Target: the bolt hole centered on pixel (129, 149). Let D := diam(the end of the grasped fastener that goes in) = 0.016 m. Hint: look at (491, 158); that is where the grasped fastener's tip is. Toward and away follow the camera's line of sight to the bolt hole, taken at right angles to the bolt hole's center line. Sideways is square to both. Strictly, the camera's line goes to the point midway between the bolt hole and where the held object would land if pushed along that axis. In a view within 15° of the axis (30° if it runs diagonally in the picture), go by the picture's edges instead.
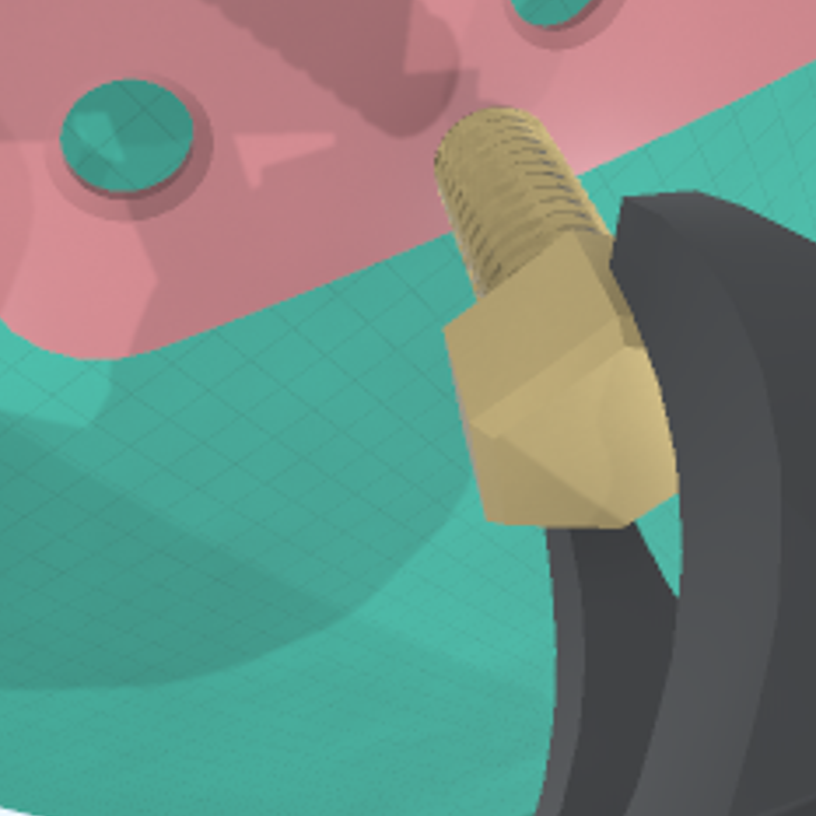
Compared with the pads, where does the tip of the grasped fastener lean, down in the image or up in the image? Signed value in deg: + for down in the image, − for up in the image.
0

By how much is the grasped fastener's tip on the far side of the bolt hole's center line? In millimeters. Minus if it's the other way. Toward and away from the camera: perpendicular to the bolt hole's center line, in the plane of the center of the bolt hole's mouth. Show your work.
Tip at (491, 158), bolt hole at (129, 149)
Gap along the axis ≈ 7.0 mm
Pushed straight in, it lands at (469, 134)
Its miss has a component of 156.1 px away from the camera
Scale that way ≈ 6.77 px/mm
Offset = 156.1 / 6.77 = 23.1 mm
Final answer: 23.1

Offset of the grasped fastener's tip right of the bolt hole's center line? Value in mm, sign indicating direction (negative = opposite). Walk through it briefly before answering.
Tip at (491, 158), bolt hole at (129, 149)
Gap along the axis ≈ 7.0 mm
Pushed straight in, it lands at (469, 134)
Its miss has a component of 307.0 px right
Scale that way ≈ 7.96 px/mm
Offset = 307.0 / 7.96 = 38.6 mm
Final answer: 38.6

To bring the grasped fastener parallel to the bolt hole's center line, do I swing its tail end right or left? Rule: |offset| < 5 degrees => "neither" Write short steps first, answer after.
Tip at (491, 158)
30 mm back along its center line: (563, 310)
If it were straight, that would be at (615, 299)
The difference has a component of 52.5 px left
At about 9.79 px/mm, that's 52.5 / 9.79 = 5.4 mm
Its tail end leans asin(5.4 / 30) = 10° that way, so its tip points right
Final answer: right

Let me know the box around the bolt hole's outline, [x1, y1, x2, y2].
[60, 86, 197, 208]

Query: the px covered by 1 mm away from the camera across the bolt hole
7.4

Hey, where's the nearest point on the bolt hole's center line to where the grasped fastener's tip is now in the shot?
(133, 178)
